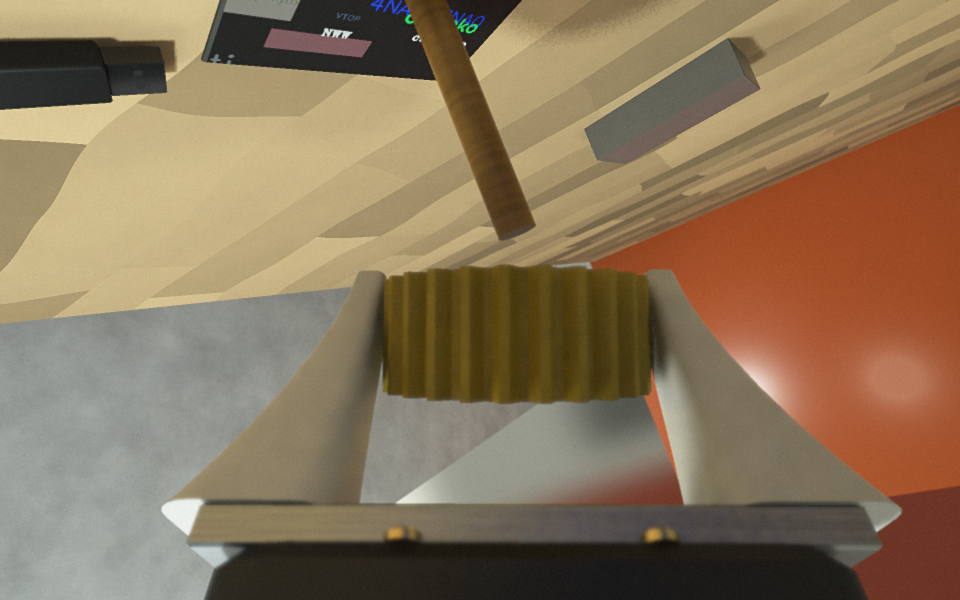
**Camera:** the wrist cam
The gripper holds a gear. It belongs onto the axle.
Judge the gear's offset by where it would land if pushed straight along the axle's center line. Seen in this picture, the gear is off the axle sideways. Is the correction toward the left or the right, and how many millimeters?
Toward the right, 4.7 mm
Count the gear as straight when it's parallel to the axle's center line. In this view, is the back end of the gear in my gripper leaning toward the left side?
Yes
